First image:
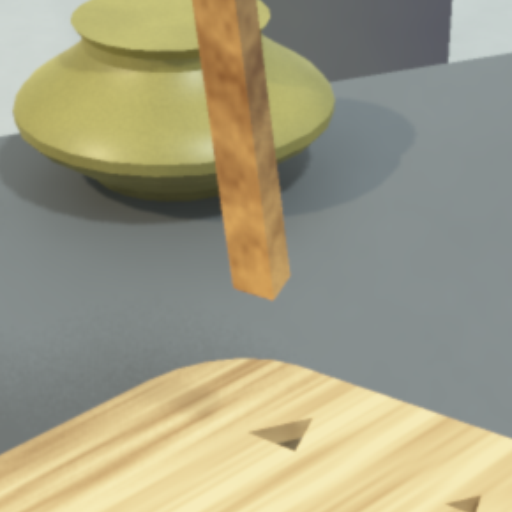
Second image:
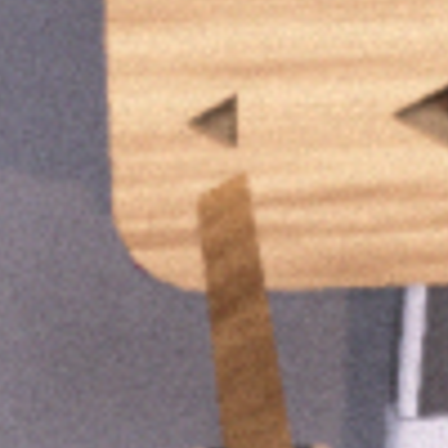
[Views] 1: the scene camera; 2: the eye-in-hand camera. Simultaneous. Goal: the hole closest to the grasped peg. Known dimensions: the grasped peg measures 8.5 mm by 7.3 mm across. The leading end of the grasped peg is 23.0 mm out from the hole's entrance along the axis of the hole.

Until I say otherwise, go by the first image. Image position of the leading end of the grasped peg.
(266, 290)
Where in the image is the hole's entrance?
(285, 433)
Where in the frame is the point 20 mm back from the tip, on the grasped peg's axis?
(248, 153)
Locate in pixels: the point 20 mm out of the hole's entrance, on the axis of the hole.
(268, 310)
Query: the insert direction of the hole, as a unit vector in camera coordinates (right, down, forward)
[0.12, 0.88, 0.46]
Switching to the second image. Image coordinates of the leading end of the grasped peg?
(228, 194)
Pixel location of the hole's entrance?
(218, 122)
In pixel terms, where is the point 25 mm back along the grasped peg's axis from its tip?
(242, 287)
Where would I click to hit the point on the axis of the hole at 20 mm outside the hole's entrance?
(227, 184)
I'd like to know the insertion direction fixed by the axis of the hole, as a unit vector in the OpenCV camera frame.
[-0.01, -0.68, 0.73]
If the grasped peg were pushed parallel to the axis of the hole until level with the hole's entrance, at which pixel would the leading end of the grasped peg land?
(218, 122)
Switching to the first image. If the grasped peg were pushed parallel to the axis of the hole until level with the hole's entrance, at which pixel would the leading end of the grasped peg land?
(285, 433)
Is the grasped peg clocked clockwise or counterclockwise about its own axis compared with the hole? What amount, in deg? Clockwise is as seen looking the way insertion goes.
0°
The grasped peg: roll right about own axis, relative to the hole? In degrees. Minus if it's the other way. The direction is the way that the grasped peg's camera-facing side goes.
0
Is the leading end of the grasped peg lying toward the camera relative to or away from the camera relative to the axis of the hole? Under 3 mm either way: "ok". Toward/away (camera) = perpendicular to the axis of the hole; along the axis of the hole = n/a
ok
